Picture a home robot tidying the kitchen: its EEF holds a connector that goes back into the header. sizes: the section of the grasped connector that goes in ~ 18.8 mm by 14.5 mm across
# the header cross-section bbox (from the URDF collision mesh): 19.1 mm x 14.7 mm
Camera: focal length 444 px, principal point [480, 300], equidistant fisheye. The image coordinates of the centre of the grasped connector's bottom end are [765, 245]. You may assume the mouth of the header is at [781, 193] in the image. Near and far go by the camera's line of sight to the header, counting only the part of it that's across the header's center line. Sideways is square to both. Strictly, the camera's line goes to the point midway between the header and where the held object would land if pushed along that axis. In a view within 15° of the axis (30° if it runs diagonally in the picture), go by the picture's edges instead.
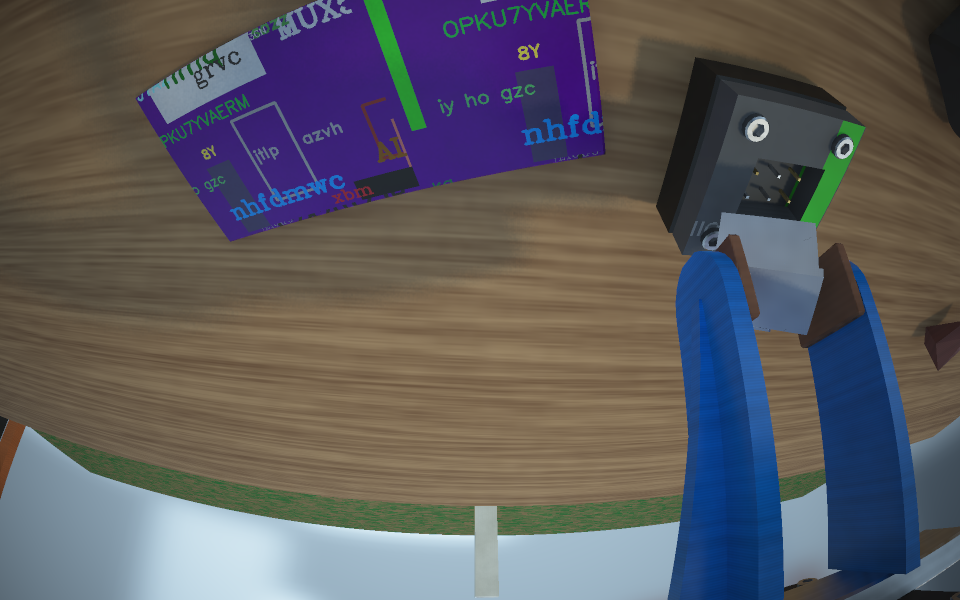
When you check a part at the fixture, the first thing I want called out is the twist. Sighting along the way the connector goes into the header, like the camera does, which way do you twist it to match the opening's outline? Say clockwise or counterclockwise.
clockwise

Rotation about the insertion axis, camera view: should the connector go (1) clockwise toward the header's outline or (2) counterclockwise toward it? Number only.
1

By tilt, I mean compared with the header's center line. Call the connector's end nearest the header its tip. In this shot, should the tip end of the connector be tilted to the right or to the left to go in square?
It should be tilted to the left.

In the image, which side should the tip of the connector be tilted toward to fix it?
Left

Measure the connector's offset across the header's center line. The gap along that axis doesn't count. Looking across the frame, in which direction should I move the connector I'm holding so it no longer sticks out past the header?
To the right.

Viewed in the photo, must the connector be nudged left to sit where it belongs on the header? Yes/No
No

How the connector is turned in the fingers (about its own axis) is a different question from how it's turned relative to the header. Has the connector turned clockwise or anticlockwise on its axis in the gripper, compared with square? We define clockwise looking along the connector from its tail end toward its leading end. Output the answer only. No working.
anticlockwise

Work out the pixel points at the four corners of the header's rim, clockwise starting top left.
[758, 158], [825, 169], [799, 222], [734, 217]

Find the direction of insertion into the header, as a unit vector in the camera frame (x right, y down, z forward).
[-0.01, -0.75, 0.66]

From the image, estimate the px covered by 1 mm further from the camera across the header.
3.2

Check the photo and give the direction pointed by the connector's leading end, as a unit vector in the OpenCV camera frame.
[0.47, -0.72, 0.51]

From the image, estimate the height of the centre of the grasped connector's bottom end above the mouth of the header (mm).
10 mm

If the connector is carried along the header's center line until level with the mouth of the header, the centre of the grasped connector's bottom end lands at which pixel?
[746, 215]
